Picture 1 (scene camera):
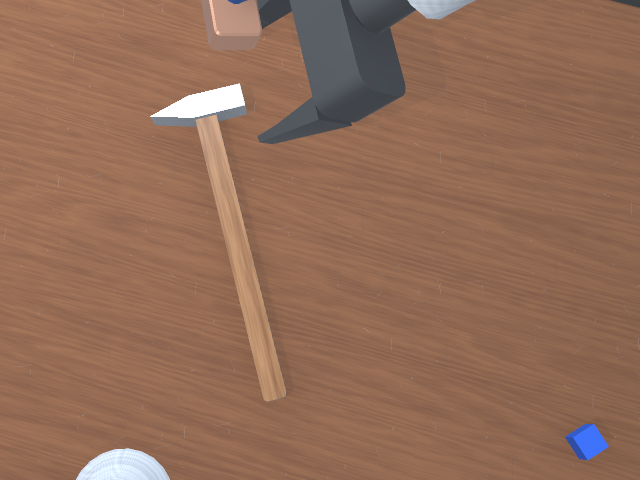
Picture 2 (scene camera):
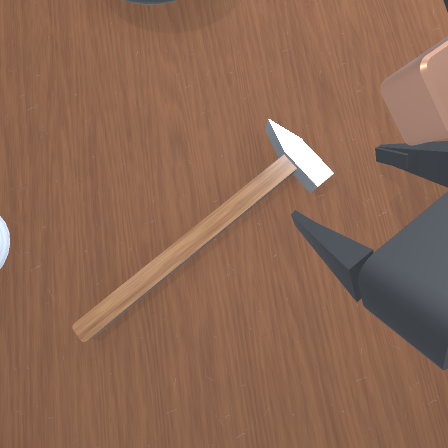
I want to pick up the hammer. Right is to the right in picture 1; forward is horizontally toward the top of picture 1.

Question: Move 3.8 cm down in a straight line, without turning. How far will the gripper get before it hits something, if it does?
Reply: About 2.3 cm
